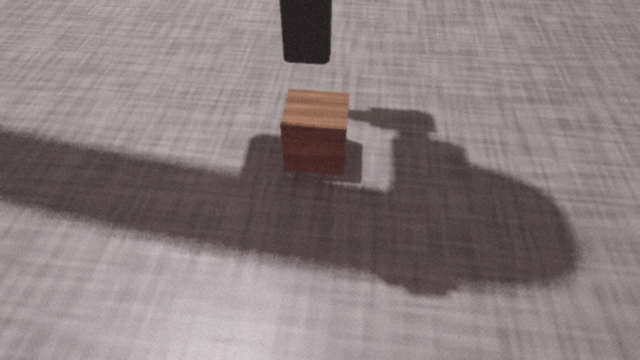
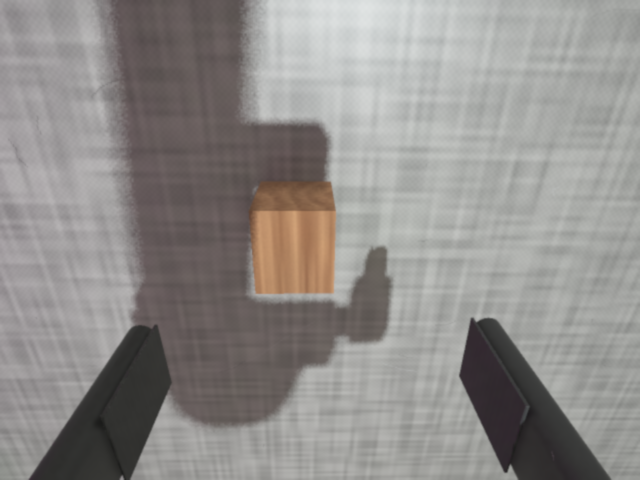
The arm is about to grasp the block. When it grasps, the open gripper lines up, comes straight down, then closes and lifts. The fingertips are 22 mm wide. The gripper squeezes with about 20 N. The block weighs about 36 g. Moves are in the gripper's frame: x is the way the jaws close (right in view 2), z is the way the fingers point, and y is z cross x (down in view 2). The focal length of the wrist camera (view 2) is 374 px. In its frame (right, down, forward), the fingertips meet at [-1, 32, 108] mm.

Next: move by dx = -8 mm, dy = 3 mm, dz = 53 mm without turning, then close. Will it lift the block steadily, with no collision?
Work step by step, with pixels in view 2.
Open fingertips: [192, 269] and [398, 265]
Their height above the table: 50 mm
Way in: clear.
Between the pads: nothing. They close 8 mm short of it.
Answer: No

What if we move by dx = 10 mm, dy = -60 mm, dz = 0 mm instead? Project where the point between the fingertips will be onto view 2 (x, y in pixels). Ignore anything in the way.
[359, 139]

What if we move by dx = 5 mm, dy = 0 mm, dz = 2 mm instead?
[332, 346]

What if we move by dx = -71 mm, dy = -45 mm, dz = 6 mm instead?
[25, 200]

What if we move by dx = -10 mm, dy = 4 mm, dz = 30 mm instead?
[287, 302]
